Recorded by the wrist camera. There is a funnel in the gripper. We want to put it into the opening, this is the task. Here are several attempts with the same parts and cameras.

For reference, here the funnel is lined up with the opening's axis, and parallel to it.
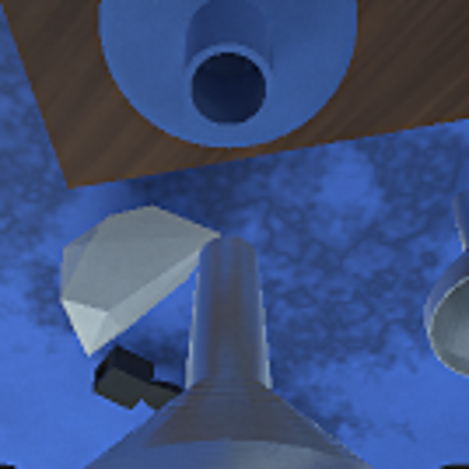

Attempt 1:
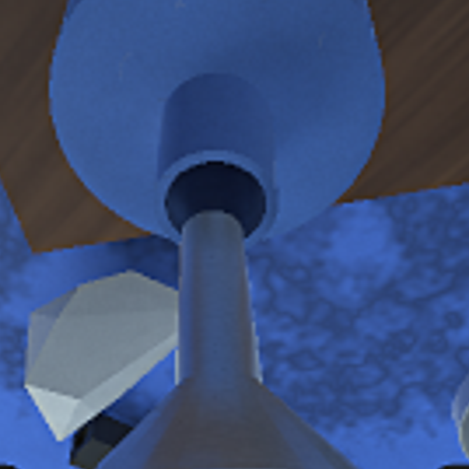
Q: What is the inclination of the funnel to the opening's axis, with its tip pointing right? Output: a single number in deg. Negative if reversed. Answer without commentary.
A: -2
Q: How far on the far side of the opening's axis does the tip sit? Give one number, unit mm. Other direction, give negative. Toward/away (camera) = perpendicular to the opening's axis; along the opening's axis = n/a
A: 4.4
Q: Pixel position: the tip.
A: (212, 235)
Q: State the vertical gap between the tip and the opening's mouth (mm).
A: 2.7 mm

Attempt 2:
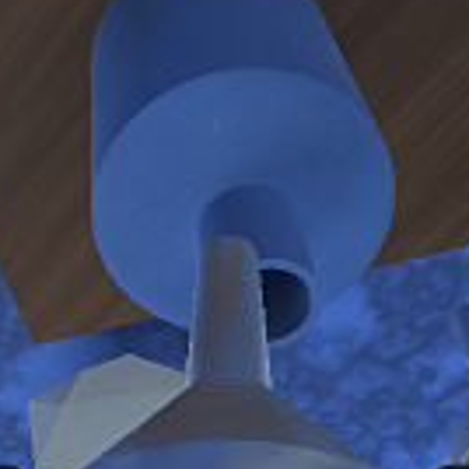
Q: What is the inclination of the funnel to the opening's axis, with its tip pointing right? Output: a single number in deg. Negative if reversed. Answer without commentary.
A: 7
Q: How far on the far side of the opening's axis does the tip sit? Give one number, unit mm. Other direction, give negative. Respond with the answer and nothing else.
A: -13.8
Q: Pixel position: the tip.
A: (228, 260)
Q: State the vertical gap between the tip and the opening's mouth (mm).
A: 2.1 mm

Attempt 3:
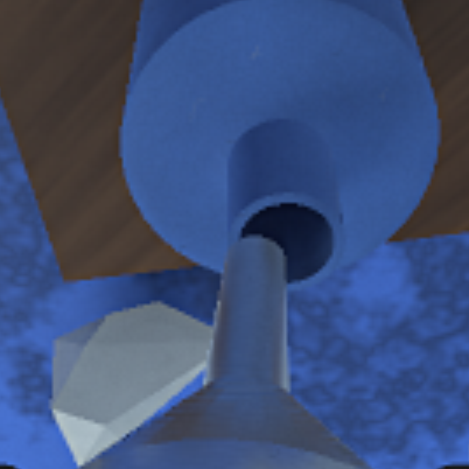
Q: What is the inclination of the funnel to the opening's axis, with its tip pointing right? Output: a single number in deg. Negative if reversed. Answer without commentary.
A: 4
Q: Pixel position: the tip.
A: (255, 261)
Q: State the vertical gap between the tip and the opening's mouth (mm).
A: 4.9 mm

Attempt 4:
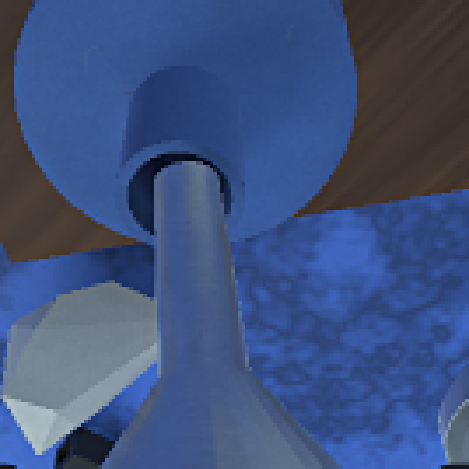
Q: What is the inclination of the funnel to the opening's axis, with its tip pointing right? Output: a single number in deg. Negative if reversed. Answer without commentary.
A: -7
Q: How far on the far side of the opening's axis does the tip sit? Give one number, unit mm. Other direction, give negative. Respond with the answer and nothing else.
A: -4.2
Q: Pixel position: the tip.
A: (186, 183)
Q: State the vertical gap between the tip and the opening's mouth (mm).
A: 1.9 mm

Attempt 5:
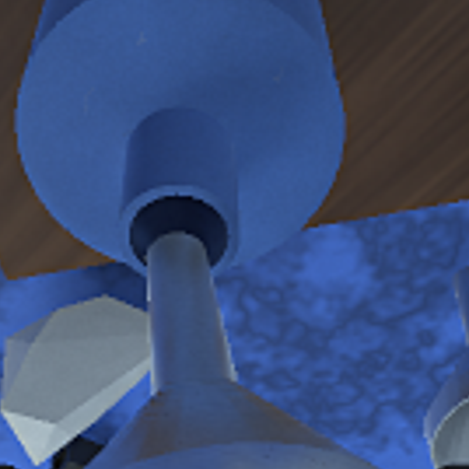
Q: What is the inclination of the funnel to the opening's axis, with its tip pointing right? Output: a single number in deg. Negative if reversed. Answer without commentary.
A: -6
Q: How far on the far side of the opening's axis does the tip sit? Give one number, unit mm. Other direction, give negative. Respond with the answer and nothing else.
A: 3.2
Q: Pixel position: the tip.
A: (176, 257)
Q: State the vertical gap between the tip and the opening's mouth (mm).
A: 1.6 mm

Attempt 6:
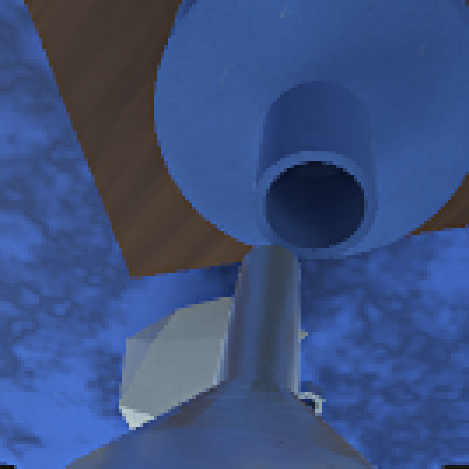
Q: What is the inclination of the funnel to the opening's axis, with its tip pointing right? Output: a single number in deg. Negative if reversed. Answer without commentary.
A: 1
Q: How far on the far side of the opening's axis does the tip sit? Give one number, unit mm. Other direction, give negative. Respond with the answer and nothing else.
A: 11.6
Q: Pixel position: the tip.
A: (270, 270)
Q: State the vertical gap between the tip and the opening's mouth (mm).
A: 3.3 mm

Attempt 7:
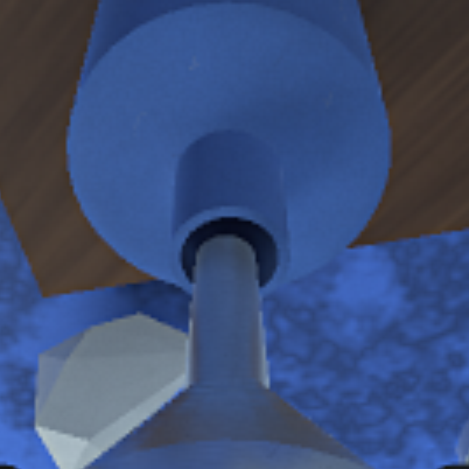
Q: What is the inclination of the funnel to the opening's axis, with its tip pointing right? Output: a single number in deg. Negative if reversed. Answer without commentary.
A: 0
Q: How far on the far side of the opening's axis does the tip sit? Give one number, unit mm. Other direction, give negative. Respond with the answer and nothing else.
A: 0.3
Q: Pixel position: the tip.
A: (225, 260)
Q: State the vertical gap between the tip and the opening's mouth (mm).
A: 0.2 mm
